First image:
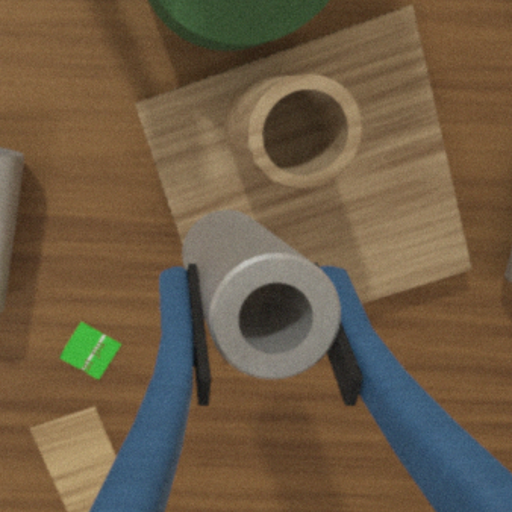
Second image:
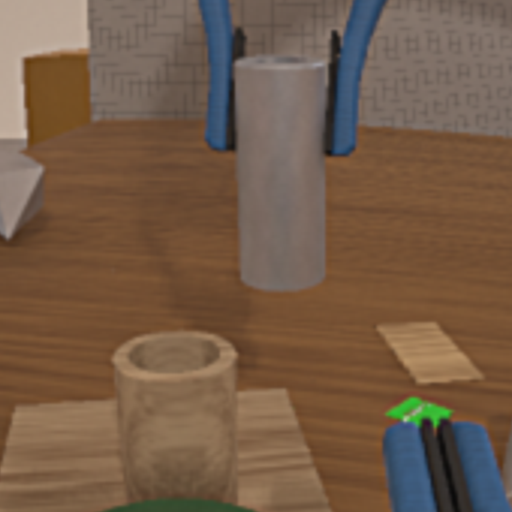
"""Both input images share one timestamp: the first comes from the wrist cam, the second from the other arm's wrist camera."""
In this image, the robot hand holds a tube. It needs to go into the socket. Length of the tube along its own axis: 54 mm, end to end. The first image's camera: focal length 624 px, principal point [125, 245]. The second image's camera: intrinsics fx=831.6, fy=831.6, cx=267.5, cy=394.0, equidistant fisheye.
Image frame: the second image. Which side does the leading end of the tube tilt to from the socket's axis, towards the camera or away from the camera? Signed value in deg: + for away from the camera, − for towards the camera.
+3

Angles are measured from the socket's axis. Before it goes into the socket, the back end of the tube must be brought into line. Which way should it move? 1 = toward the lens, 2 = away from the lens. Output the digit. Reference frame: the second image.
2

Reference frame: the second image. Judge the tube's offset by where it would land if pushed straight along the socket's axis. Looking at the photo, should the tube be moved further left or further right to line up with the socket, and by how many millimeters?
Further left, 26.4 mm

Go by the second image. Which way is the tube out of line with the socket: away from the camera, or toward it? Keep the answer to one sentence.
It is out of line away from the camera.

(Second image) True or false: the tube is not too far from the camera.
False

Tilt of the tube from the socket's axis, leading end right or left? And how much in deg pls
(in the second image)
Right, 1 degree
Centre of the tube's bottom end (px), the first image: [225, 252]
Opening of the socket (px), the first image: [305, 133]
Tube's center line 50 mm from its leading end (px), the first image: [270, 311]
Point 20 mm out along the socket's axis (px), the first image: [328, 139]
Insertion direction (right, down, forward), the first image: [0.02, -0.25, 0.97]
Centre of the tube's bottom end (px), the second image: [282, 274]
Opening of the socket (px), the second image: [174, 353]
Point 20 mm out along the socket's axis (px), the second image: [170, 271]
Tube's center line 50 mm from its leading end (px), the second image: [280, 77]
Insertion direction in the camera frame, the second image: [0.00, 0.89, 0.46]
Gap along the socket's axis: 11.1 mm
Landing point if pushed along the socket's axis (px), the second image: [282, 315]
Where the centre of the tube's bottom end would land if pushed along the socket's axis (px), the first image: [219, 242]

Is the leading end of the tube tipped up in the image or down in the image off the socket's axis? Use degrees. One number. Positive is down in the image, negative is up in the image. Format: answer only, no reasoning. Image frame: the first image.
+4

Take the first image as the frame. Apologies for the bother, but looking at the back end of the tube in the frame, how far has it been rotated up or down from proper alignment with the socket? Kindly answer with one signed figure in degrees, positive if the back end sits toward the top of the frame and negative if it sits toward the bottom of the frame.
+4°
